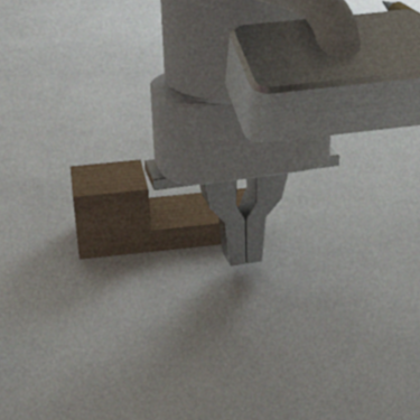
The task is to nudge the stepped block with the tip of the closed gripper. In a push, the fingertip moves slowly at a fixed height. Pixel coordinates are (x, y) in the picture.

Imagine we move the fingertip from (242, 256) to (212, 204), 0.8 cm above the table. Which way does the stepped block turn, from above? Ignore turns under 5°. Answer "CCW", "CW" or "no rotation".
CCW
